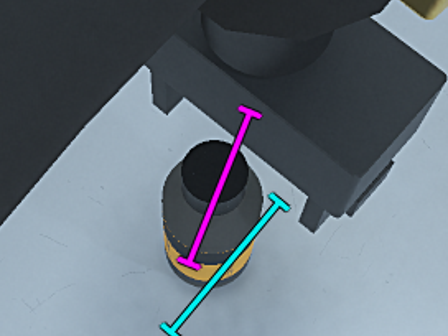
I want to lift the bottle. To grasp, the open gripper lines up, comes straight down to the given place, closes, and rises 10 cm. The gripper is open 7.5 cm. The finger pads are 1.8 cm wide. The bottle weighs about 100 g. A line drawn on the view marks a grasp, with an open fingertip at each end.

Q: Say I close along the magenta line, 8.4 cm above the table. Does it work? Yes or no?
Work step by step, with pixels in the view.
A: Open fingertips: (188, 263) and (250, 112)
Way in: clear.
The fingers overlap it by 2.1 cm from their tips.
Width at the pads: 3.0 cm
Once gripped, the pads press on it about 30° from head-on.
Weight: about 100 g
Center of mass: (210, 218), 0.2 cm horizontally from the middle of where it's gripped
The pads can hold that.
Answer: Yes
